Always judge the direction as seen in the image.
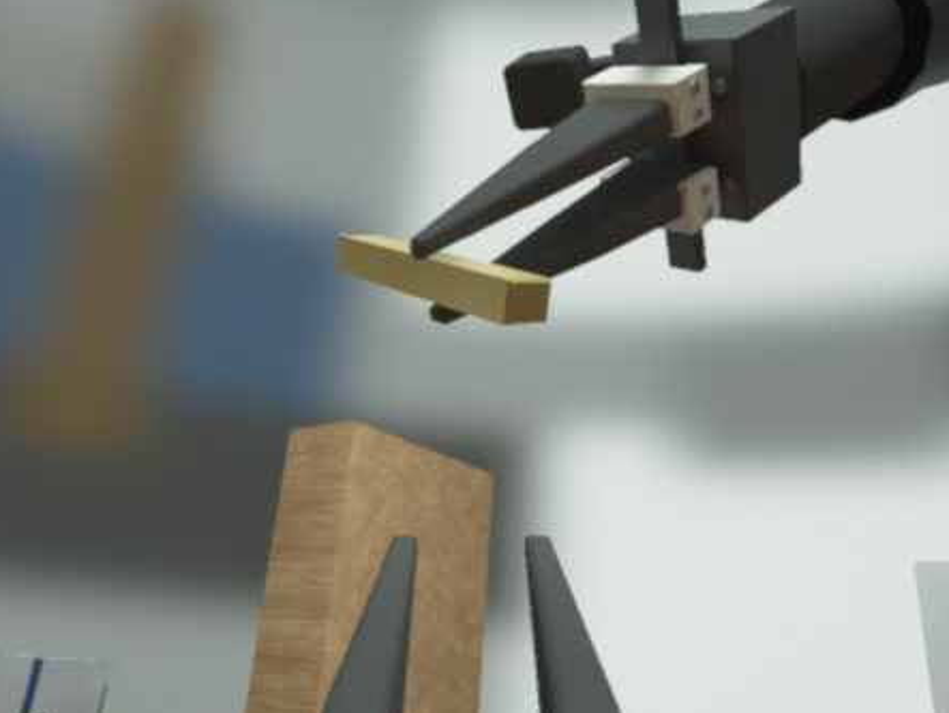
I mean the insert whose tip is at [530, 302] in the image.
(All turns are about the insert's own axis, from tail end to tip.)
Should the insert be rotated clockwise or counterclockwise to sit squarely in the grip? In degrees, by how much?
counterclockwise, 26°
